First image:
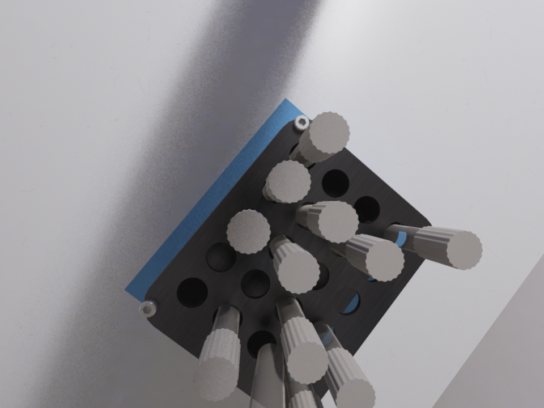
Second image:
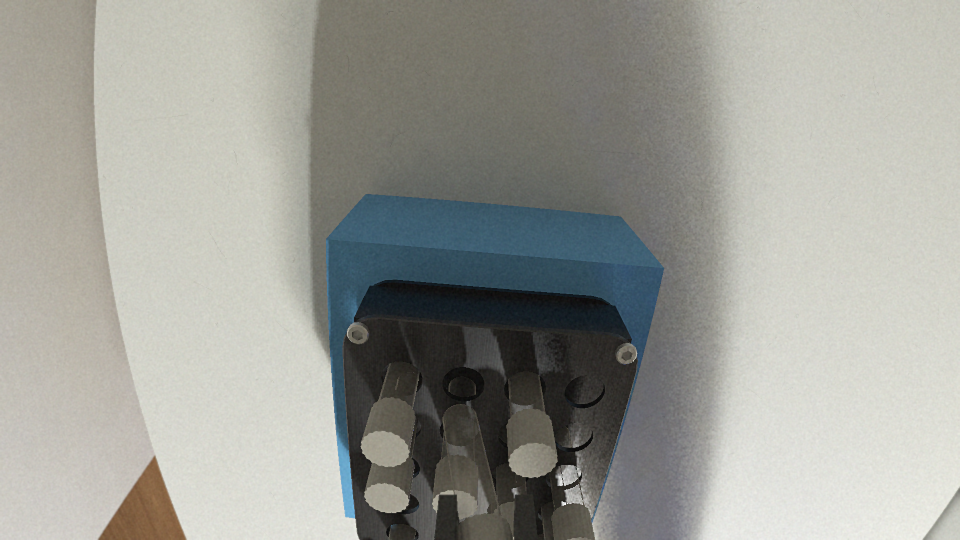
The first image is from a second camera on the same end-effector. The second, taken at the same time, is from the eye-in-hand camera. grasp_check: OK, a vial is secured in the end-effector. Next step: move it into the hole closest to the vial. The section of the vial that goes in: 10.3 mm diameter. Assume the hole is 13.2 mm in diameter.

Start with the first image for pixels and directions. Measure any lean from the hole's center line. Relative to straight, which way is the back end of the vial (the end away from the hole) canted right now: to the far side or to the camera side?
Camera side
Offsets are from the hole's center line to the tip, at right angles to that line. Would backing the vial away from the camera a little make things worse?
No
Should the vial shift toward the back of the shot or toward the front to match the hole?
Toward the back
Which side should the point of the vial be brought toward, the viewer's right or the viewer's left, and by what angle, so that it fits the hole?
The viewer's left, 7°
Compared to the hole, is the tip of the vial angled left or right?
Right.
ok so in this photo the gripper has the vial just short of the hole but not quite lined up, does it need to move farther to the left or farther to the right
farther to the left
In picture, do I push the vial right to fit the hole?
No
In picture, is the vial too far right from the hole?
Yes
